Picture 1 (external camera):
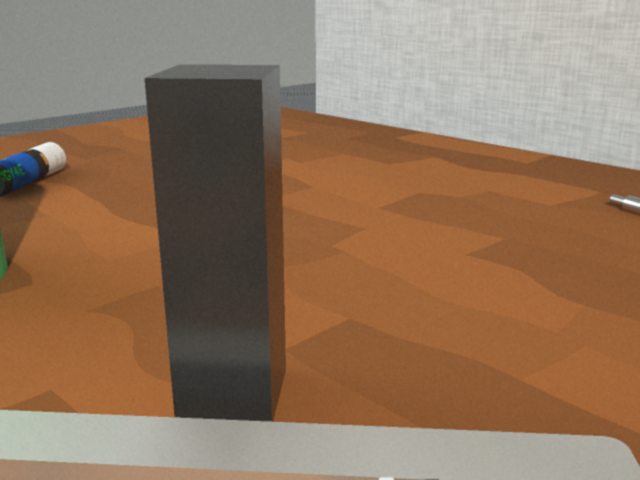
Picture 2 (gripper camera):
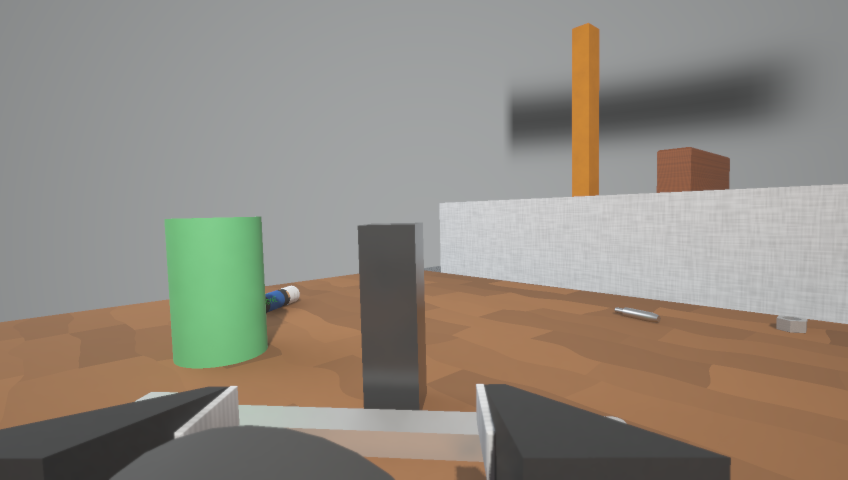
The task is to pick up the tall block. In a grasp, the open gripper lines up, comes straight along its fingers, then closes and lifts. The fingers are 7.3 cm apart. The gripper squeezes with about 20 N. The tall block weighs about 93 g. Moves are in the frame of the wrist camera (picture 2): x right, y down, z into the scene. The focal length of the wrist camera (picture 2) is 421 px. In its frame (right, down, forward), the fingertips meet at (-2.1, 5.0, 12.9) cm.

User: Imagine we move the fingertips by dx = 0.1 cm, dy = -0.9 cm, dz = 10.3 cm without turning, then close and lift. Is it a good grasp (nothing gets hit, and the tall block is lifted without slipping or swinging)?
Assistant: Yes

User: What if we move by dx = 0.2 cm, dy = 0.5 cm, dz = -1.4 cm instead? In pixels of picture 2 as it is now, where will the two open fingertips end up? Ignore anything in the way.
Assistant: (224, 441) and (489, 440)

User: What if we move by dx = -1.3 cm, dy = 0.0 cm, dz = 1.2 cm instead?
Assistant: (216, 391) and (433, 389)

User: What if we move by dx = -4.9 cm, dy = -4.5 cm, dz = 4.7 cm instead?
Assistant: (172, 253) and (344, 249)

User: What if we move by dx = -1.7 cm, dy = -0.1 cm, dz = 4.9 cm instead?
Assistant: (250, 356) and (421, 354)
